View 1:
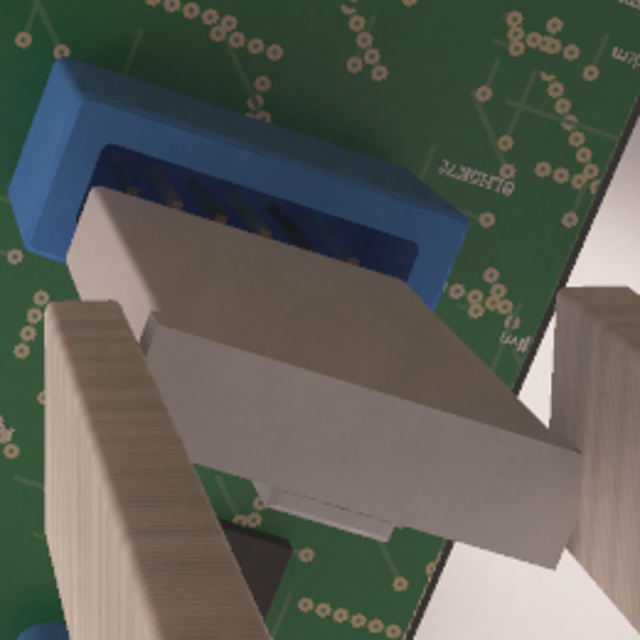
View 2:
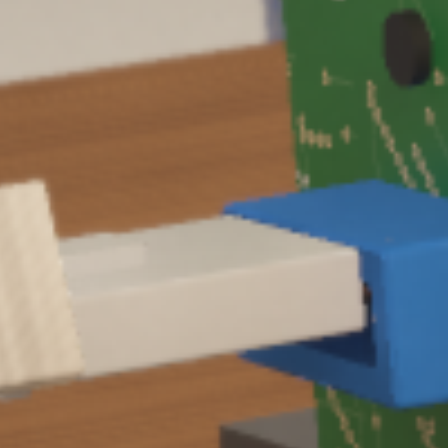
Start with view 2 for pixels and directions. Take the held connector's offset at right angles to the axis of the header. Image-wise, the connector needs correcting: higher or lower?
Lower
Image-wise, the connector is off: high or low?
High
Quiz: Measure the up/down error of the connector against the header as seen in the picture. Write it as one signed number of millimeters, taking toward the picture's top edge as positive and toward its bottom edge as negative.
+2.4 mm
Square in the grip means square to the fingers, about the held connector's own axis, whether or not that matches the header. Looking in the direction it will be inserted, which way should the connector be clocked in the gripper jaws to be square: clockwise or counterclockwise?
Counterclockwise
